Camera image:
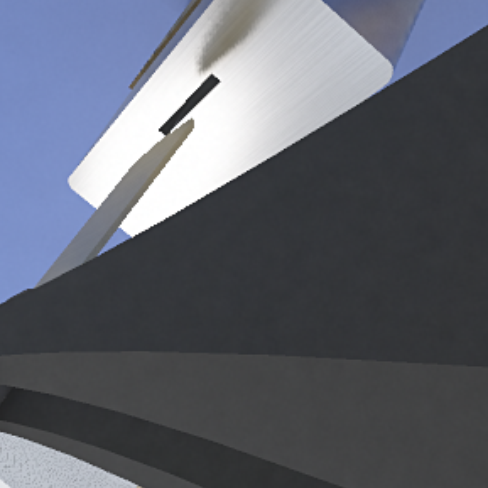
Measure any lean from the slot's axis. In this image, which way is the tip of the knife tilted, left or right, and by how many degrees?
Right, 4 degrees
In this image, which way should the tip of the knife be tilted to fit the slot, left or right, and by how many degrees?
Left, 4 degrees
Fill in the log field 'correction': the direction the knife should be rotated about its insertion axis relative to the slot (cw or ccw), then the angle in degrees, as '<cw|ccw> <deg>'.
ccw 8
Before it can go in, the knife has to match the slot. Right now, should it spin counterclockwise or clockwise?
counterclockwise
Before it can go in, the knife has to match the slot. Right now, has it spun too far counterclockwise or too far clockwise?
clockwise
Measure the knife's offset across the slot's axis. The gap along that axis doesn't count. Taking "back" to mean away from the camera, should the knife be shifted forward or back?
back
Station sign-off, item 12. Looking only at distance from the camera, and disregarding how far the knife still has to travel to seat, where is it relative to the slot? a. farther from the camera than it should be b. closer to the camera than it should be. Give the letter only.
b
